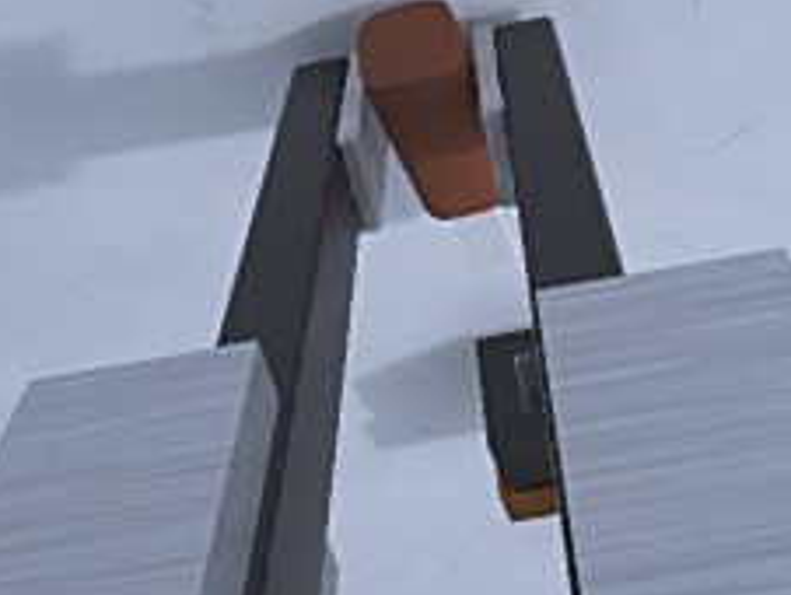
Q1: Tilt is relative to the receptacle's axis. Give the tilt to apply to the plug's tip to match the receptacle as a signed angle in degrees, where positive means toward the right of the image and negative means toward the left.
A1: -4°

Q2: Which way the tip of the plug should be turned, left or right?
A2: It should be turned to the left.

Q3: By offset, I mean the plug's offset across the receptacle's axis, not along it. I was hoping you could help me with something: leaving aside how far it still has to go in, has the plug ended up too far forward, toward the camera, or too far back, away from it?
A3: back

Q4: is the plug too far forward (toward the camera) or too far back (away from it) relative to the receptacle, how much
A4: too far back, 3 mm

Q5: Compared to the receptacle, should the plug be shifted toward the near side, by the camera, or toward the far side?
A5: Toward the near side, 3 mm.
